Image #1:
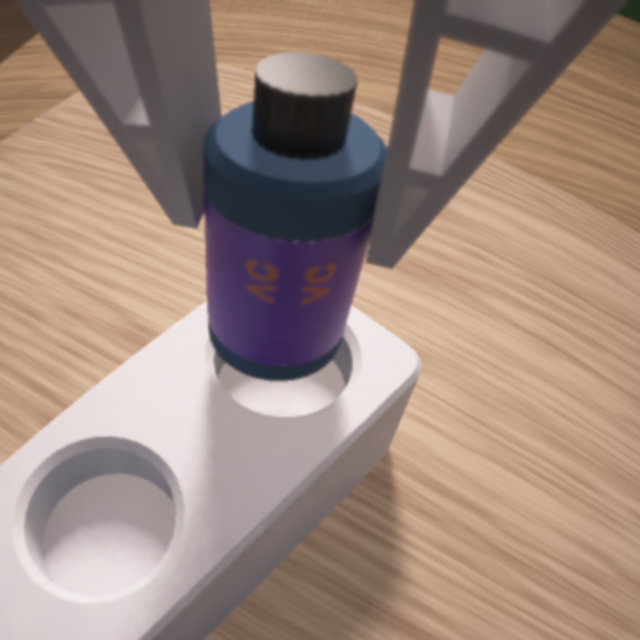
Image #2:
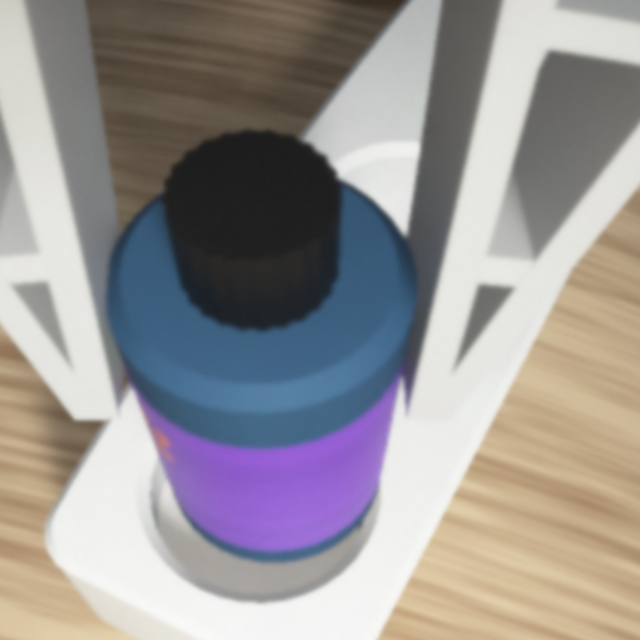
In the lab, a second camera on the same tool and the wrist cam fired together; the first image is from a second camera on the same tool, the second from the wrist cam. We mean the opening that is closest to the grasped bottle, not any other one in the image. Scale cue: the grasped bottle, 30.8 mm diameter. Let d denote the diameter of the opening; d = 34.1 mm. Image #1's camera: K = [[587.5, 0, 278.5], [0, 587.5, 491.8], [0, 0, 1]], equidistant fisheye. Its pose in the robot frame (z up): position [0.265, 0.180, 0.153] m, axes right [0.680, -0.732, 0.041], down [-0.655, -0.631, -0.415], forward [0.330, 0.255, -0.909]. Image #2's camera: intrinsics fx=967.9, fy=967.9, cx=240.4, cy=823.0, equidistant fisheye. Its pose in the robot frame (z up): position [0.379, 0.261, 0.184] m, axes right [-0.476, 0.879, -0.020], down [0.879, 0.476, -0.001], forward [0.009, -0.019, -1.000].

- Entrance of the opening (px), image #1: x=283, y=352
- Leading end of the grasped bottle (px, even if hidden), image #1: x=274, y=331
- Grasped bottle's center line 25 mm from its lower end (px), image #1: x=284, y=254
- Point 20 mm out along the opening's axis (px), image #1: x=288, y=295
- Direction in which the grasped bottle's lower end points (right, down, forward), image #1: [-0.08, 0.39, 0.92]
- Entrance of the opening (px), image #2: x=258, y=485
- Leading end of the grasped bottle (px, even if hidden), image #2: x=275, y=468
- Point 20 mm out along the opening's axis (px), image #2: x=258, y=435
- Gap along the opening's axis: 7 mm
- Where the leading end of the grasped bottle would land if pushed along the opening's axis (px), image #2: x=274, y=485
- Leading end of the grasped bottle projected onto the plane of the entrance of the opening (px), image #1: x=273, y=350

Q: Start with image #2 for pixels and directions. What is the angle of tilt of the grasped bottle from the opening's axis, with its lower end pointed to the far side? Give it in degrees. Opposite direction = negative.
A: -1

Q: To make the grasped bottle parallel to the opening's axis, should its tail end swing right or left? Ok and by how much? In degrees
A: 2° right

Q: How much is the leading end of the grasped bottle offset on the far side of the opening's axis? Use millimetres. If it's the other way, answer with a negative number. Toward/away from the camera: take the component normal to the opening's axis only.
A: 0

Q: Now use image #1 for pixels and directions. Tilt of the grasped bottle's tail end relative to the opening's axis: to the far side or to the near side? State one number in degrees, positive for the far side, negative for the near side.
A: -2

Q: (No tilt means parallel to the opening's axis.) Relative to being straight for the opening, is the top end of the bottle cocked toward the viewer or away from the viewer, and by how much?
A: Toward the viewer, 2°
